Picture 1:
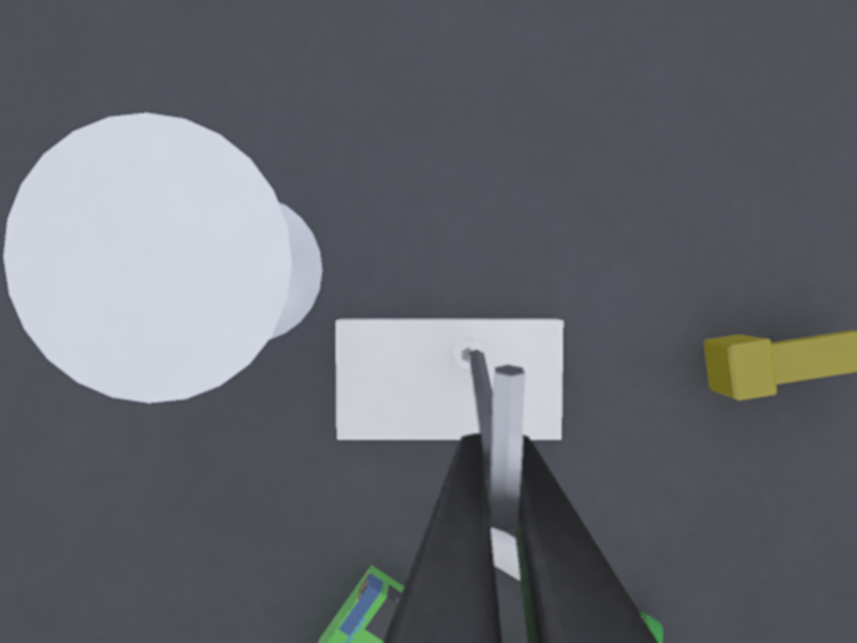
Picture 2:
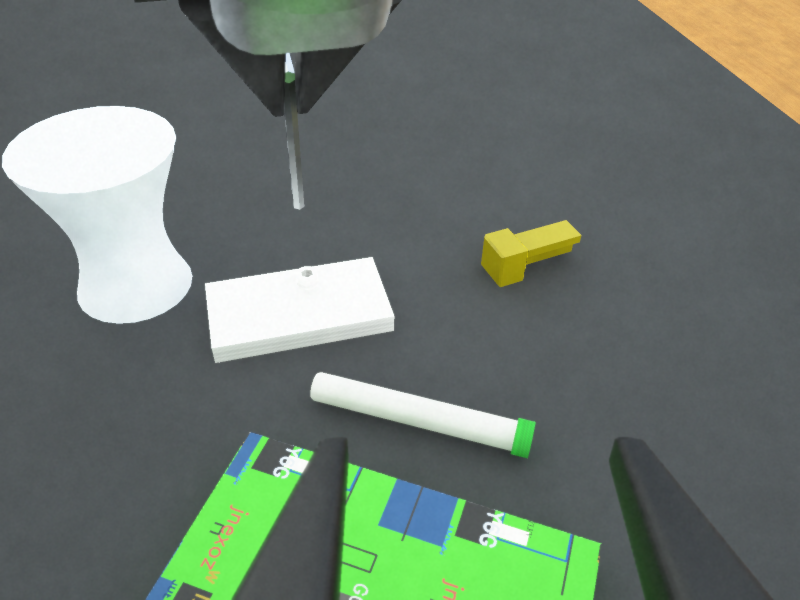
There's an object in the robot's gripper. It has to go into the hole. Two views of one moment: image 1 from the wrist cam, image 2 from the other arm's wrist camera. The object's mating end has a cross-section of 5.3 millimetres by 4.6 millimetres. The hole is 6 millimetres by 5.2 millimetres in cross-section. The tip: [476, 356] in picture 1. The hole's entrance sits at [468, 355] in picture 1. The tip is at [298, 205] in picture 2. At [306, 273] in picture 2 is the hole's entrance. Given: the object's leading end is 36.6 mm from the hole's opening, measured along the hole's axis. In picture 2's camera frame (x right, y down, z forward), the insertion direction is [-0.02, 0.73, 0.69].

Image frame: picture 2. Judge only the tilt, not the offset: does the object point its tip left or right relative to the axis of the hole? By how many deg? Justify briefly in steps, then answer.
Tip at [298, 205]
50 mm back along its center line: [291, 120]
If it were straight, that would be at [288, 102]
The difference has a component of 1.1 px right
At about 2.58 px/mm, that's 1.1 / 2.58 = 0.4 mm
Its rear end leans asin(0.4 / 50) = 0° that way
Answer: 0°
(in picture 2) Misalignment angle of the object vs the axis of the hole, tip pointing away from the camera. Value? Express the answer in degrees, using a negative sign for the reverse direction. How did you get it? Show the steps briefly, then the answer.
If it were straight, the object would be seen about 55° from end-on
It's seen about 41° from end-on
Its rear end leans 55 - 41 = 14° towards the camera, so its tip points away from the camera
Answer: +14
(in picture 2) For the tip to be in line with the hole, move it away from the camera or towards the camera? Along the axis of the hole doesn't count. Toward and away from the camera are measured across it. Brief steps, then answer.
Tip at [298, 205], hole at [306, 273]
Gap along the axis ≈ 36.6 mm
Pushed straight in, it lands at [304, 268]
Its miss has a component of 5.4 px away from the camera
Scale that way ≈ 1.37 px/mm
Offset = 5.4 / 1.37 = 3.9 mm
Answer: towards
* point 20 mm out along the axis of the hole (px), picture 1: [472, 362]
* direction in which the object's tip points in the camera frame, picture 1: [0.02, -0.30, 0.95]
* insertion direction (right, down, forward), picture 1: [0.00, -0.06, 1.00]
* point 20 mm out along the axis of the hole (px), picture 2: [303, 240]
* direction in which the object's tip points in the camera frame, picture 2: [-0.06, 0.55, 0.84]
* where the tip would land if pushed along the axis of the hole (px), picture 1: [467, 343]
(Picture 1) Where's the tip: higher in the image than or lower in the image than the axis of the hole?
higher
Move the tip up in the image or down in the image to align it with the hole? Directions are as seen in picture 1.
down
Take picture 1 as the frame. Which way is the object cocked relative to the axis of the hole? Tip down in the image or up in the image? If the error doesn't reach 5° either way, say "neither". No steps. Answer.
up
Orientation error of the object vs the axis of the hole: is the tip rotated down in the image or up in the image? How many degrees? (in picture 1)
14° up
